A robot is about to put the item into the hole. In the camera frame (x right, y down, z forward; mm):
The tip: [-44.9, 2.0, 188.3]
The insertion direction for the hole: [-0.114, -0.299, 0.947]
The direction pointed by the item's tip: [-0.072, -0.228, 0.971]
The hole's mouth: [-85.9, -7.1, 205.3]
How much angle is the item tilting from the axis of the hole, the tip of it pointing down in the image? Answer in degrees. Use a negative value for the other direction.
4
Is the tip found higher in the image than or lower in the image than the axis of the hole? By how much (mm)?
3.5 mm lower
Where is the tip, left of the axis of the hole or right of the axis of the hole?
Right
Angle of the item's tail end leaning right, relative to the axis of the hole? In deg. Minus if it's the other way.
-2
